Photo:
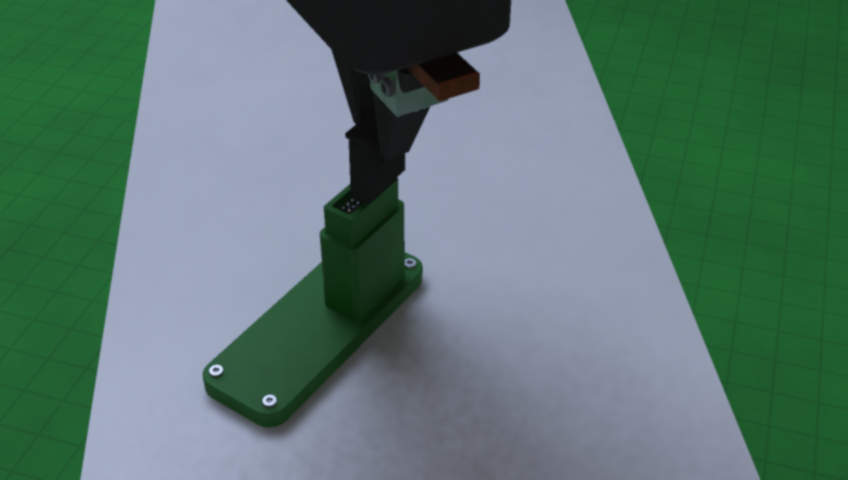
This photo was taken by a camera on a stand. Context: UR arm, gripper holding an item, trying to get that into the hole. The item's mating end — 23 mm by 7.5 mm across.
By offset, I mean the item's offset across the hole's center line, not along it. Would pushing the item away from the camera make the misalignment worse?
Yes
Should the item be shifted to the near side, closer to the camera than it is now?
Yes
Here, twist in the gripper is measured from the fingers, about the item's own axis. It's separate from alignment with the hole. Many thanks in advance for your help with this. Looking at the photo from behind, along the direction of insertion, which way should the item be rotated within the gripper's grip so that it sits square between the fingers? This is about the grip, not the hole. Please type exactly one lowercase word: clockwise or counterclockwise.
clockwise
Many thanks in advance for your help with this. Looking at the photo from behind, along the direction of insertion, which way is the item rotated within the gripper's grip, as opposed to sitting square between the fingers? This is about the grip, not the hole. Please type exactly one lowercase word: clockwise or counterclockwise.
counterclockwise
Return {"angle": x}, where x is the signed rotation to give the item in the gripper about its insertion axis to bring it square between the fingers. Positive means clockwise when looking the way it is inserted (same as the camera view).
{"angle": 27.4}
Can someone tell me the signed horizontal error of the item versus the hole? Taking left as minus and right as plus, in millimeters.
+6.0 mm
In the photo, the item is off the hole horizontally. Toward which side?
The right side
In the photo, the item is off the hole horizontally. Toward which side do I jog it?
The left side
